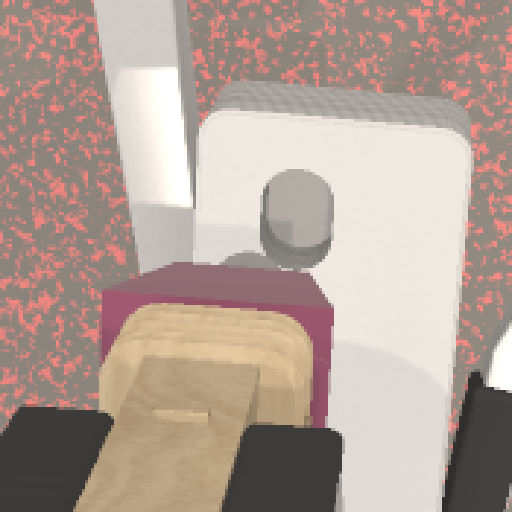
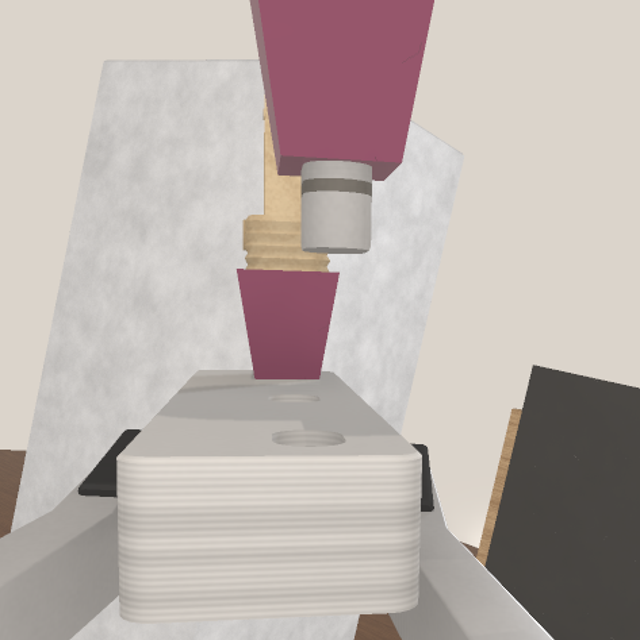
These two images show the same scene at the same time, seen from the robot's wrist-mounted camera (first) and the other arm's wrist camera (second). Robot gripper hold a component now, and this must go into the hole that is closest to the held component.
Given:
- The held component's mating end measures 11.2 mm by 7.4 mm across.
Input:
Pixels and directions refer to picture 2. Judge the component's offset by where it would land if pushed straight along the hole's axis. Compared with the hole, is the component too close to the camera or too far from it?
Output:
Too far
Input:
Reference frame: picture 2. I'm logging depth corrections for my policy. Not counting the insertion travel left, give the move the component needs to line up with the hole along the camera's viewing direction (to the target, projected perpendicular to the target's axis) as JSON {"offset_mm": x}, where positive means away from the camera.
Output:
{"offset_mm": -3.4}
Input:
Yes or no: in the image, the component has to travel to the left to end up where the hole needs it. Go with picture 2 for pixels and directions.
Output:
Yes
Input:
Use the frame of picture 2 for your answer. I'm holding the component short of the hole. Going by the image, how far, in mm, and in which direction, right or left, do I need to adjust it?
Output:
2.7 mm, left
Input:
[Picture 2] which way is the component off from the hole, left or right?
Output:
right
